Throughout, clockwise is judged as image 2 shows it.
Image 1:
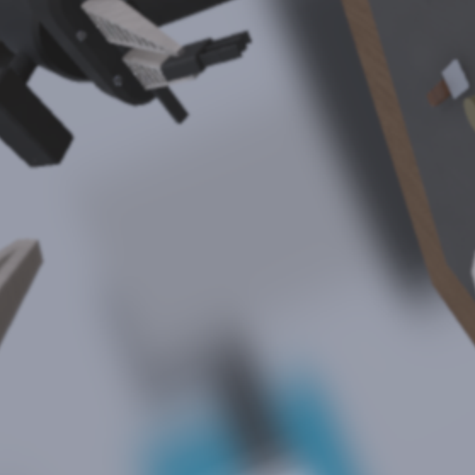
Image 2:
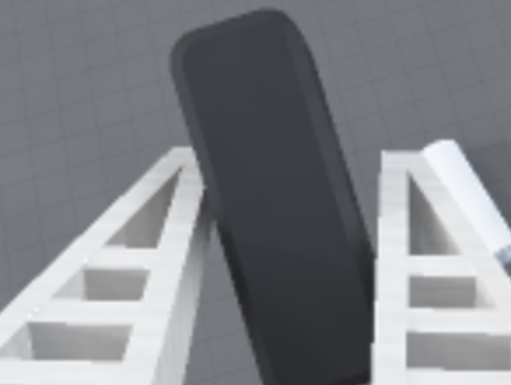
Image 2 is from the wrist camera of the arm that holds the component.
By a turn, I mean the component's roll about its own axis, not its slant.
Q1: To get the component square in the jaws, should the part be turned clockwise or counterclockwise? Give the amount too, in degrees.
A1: Clockwise, 19°

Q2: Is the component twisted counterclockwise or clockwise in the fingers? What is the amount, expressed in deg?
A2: Counterclockwise, 19°
